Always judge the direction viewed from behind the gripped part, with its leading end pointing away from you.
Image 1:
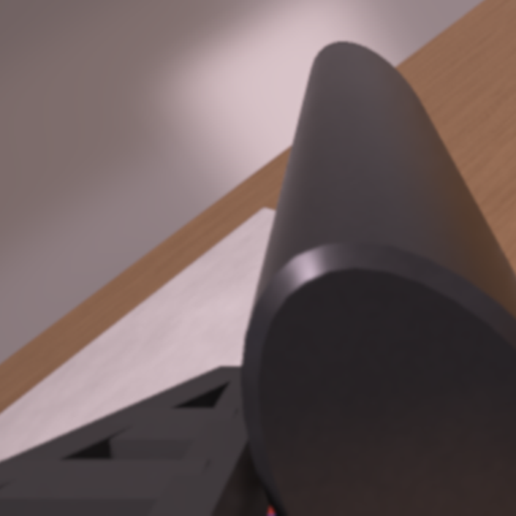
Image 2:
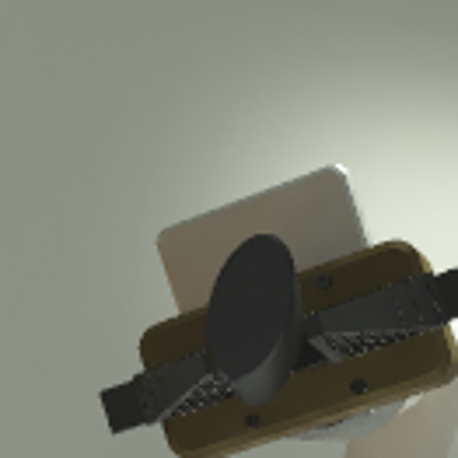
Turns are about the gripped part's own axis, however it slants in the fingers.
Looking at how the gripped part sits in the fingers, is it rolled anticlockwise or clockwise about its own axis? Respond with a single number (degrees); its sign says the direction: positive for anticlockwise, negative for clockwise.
30
